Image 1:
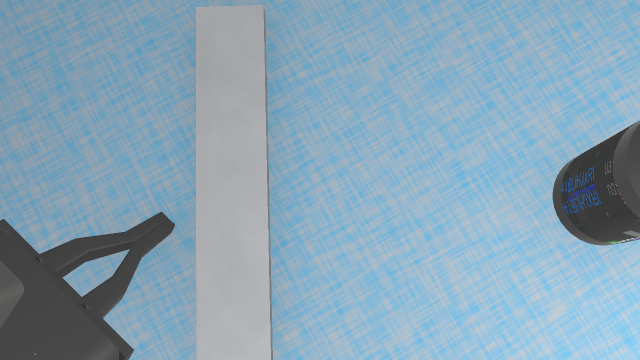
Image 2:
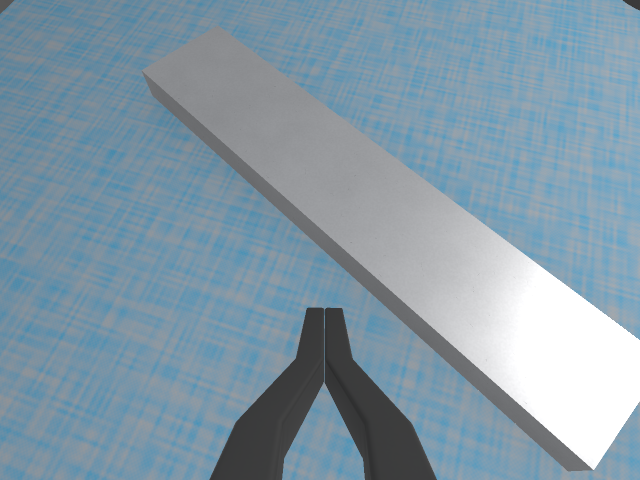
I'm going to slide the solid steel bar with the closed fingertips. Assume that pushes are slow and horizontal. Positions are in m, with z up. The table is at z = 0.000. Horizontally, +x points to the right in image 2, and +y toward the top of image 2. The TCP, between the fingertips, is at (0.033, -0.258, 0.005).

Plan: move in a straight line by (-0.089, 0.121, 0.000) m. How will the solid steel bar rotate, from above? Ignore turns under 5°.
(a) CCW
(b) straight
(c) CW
b
